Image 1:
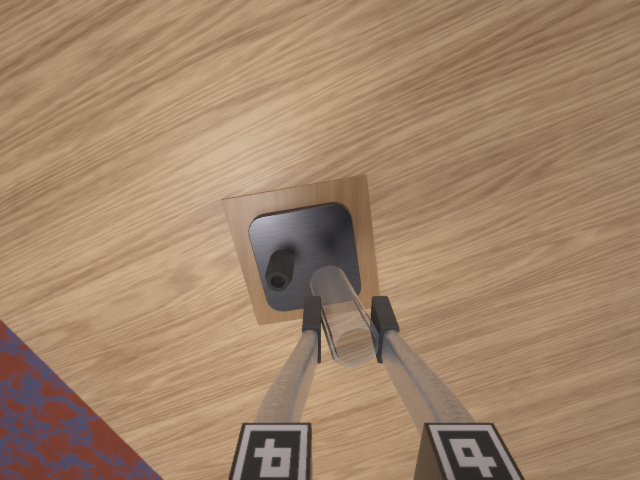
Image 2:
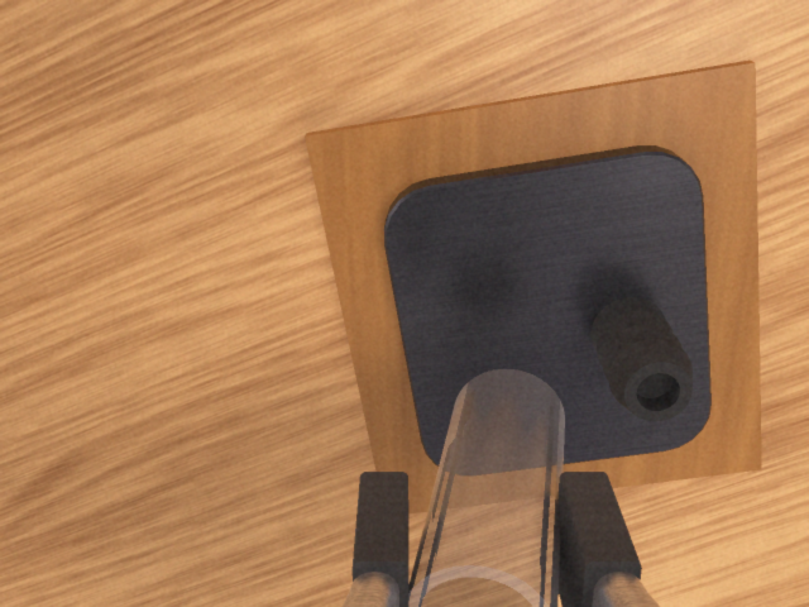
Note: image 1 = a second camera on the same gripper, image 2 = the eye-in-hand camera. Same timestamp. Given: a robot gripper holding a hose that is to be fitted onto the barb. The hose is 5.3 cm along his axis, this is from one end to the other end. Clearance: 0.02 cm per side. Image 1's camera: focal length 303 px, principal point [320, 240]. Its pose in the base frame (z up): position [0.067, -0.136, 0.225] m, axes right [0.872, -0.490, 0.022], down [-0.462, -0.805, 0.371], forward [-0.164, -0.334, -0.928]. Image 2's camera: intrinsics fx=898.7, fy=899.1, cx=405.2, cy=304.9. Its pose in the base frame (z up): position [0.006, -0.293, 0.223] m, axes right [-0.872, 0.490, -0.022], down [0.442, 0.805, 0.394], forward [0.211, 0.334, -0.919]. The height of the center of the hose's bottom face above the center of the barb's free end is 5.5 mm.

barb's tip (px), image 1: [277, 281]
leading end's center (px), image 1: [328, 282]
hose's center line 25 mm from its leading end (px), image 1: [339, 307]
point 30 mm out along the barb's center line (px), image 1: [270, 313]
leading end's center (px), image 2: [508, 417]
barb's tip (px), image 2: [658, 392]
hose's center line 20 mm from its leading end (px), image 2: [499, 481]
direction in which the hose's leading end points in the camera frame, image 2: [0.18, -0.41, 0.89]
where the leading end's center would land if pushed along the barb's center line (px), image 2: [506, 402]
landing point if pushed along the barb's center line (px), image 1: [327, 277]
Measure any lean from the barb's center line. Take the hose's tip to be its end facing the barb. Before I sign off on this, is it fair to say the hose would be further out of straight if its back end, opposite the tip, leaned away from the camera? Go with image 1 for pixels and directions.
No
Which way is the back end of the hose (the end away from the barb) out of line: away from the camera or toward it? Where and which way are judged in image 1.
Toward it
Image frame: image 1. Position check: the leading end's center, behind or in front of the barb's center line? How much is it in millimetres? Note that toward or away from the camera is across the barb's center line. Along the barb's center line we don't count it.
4.6 mm in front
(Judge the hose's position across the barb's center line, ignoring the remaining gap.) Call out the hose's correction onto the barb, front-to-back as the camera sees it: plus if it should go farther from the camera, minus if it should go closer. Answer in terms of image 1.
+4.6 mm
